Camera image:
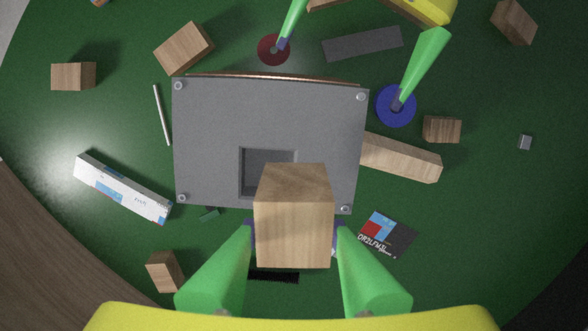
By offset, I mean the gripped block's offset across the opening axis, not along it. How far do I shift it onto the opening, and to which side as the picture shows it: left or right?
18.9 mm to the left
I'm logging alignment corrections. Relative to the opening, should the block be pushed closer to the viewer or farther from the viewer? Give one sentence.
It should be pushed farther from the viewer.
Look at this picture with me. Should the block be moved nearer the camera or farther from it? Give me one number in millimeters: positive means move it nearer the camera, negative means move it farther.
-3.2 mm
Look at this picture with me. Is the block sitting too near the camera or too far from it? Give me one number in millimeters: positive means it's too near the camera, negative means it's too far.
+3.2 mm
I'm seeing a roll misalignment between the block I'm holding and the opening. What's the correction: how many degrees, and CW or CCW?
4° CW
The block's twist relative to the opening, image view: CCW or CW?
CCW
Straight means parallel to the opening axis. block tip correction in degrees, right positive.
-2
